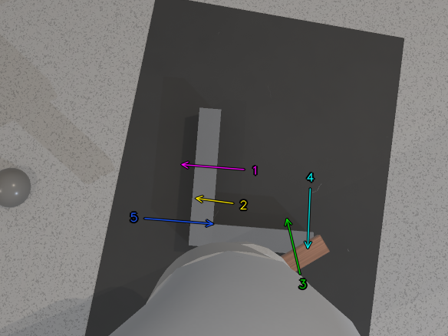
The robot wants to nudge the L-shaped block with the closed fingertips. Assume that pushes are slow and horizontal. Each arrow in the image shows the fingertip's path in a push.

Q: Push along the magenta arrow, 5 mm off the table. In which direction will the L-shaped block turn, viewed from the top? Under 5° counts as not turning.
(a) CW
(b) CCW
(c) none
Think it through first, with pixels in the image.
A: The push goes from [244, 169] to [181, 164].
In the image, it goes mostly left.
The center of mass is at [227, 202].
The push's line passes above the center of mass.
Pushing left, above the center of mass, turns it counterclockwise.
Answer: b
